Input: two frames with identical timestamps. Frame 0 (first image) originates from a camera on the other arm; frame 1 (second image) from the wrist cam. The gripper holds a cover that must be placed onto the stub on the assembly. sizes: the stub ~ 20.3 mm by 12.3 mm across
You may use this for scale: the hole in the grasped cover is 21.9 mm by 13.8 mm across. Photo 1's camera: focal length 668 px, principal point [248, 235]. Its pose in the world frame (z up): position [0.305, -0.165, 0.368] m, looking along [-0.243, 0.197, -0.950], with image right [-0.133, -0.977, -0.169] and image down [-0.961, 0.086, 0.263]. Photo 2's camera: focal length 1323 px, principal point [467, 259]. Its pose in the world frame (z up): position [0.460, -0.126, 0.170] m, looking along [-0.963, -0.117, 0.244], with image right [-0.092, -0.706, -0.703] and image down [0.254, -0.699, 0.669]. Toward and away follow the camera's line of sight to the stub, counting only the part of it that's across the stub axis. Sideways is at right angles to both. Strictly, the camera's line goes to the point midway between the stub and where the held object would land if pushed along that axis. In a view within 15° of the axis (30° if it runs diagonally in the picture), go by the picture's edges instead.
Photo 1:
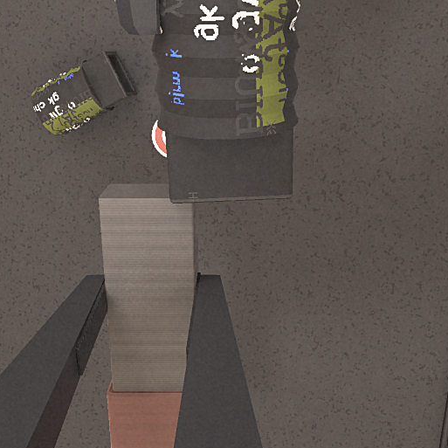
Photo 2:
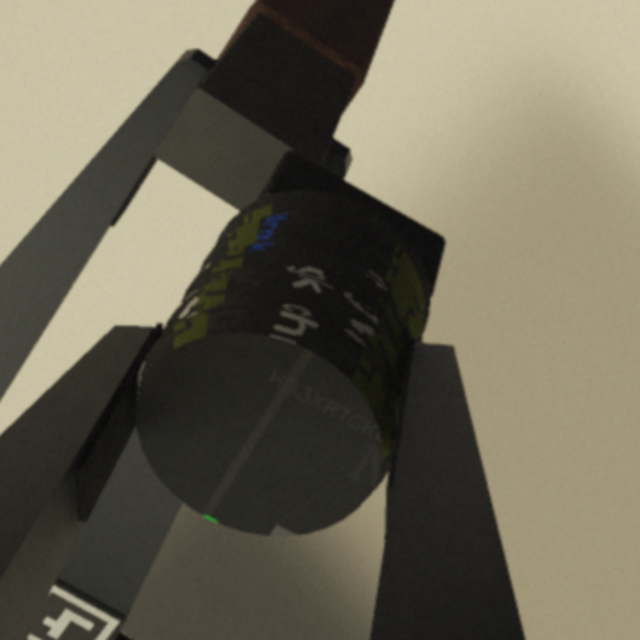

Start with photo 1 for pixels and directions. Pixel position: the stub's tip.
[149, 190]
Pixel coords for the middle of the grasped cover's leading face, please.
[229, 187]
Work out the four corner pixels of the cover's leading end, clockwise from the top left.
[172, 176], [283, 172], [293, 199], [169, 204]
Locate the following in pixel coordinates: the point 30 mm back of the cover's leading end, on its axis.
[225, 47]
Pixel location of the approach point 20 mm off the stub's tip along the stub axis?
[144, 100]
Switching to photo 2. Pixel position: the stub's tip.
[237, 162]
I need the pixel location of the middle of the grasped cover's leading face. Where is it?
[339, 241]
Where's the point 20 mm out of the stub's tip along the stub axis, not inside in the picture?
[207, 213]
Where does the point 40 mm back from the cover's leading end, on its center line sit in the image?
[277, 392]
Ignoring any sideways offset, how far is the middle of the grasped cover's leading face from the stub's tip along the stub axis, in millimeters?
1.2 mm
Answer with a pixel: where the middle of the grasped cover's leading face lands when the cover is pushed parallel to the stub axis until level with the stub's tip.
[340, 238]
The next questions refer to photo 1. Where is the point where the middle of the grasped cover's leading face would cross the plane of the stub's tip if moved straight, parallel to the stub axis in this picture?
[229, 192]
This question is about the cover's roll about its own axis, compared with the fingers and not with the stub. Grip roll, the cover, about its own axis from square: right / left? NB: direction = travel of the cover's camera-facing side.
Left
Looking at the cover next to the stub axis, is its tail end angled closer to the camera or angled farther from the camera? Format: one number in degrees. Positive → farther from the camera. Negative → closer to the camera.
-5
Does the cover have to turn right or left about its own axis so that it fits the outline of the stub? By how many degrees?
Left, 4 degrees
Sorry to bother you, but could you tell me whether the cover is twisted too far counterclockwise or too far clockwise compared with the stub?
Counterclockwise
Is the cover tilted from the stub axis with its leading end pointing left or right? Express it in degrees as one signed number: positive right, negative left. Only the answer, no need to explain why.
1
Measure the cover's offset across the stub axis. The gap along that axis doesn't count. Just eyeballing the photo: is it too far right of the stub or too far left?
It's too far right.
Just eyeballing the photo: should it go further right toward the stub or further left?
It should go further left.
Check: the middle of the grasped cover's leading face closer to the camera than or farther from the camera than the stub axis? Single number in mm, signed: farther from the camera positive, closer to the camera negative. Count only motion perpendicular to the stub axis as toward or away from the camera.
-2.8
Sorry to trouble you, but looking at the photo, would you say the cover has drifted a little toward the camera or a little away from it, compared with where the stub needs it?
toward
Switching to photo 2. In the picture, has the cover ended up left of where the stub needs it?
No
